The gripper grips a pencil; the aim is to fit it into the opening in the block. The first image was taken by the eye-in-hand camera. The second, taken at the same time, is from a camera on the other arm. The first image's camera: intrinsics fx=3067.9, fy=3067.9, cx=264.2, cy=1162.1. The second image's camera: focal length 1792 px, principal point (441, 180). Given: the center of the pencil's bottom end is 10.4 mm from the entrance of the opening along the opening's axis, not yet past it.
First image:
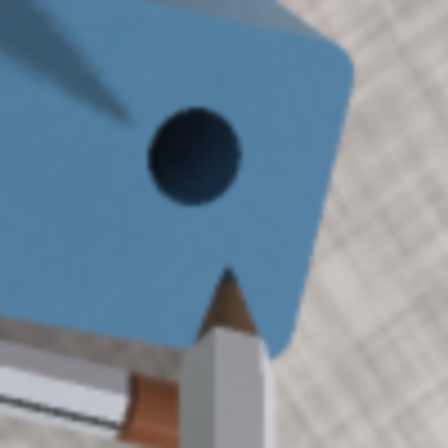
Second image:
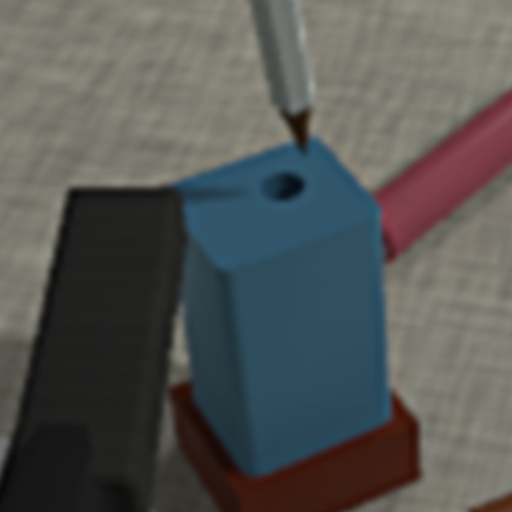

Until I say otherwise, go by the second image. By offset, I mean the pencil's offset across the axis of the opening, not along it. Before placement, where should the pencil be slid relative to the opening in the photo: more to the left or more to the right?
It should be slid more to the left.

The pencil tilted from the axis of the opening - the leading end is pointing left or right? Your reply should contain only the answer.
Right

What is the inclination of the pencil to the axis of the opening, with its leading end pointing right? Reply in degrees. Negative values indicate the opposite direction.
4

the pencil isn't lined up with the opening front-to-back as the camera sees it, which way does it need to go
back, away from the camera

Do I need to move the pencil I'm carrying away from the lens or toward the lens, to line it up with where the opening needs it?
I need to move it away from the lens.

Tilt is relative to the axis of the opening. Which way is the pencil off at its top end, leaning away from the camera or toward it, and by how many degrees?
Toward the camera, 17°

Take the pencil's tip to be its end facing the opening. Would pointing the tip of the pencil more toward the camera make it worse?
No

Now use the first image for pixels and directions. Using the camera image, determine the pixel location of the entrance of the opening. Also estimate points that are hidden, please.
(194, 157)

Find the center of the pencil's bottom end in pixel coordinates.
(228, 271)

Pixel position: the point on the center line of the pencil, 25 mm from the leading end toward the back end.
(227, 429)

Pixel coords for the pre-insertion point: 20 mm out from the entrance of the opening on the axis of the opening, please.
(255, 217)

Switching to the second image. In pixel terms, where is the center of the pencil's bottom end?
(304, 153)

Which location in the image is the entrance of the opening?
(282, 186)

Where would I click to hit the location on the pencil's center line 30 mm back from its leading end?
(281, 39)

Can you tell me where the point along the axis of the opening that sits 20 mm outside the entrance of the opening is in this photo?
(273, 90)

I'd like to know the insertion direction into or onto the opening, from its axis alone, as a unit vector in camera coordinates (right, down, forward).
[0.02, 0.78, 0.62]

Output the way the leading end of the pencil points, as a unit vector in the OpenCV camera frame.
[0.05, 0.55, 0.83]

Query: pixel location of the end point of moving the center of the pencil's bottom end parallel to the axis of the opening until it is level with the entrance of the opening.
(308, 203)

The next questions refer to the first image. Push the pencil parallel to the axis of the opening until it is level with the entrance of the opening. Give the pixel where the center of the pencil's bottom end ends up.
(197, 238)

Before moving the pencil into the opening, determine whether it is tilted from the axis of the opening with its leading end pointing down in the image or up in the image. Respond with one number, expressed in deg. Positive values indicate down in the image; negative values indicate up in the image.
-11

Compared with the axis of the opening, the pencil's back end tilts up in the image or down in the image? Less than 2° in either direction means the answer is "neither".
Down
